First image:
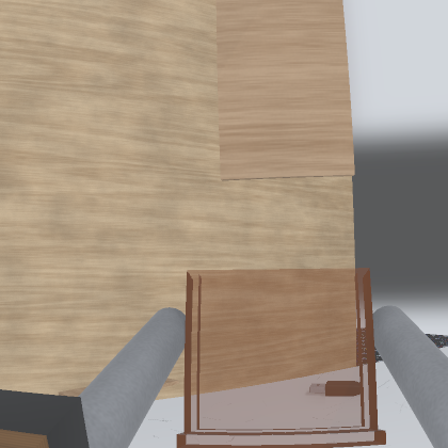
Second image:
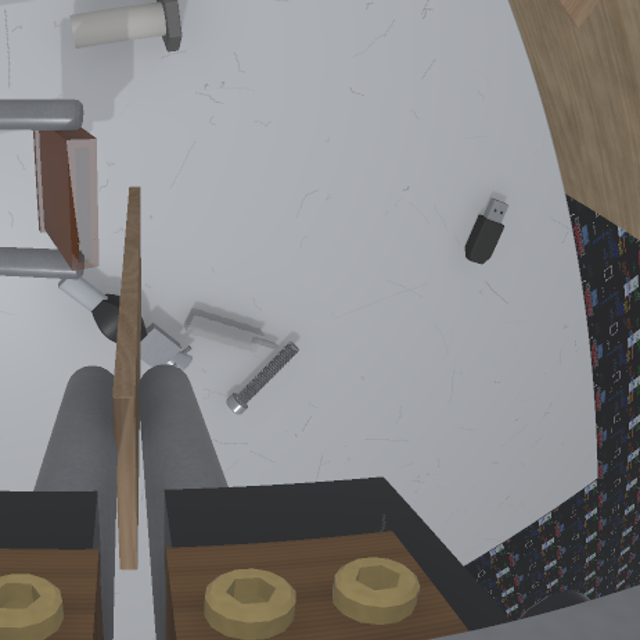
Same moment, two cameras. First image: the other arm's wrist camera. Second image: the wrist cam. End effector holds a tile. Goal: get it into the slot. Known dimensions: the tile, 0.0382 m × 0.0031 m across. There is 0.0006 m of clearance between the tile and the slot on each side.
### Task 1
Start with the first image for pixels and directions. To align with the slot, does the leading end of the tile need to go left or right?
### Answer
left
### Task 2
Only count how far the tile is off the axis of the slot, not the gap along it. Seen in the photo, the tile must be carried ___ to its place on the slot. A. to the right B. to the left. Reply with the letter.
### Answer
B
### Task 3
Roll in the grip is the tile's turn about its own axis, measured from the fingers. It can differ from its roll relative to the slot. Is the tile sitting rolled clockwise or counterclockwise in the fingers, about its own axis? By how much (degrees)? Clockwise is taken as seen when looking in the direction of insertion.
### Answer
0°
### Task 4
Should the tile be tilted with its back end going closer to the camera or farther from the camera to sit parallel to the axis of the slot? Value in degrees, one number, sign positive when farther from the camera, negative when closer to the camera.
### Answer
+22
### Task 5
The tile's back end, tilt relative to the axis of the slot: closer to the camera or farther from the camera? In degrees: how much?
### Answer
closer, 22°
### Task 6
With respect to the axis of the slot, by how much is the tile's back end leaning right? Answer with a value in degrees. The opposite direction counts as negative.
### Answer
-1
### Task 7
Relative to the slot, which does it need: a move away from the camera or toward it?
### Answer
toward
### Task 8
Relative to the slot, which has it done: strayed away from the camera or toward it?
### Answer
away
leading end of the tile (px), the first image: (288, 177)
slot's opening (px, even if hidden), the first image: (278, 274)
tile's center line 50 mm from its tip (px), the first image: (280, 15)
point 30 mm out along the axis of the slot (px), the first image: (276, 168)
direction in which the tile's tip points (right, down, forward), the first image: [0.04, 1.00, 0.08]
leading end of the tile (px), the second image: (135, 250)
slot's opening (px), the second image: (83, 206)
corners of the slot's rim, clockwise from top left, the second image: (75, 148), (88, 147), (91, 260), (79, 262)
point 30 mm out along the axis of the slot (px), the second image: (115, 242)
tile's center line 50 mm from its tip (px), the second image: (132, 341)
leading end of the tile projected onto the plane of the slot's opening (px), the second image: (101, 214)
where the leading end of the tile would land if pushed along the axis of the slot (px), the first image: (290, 280)
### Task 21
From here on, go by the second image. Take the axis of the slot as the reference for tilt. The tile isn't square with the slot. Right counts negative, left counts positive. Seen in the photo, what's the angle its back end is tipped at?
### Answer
22°
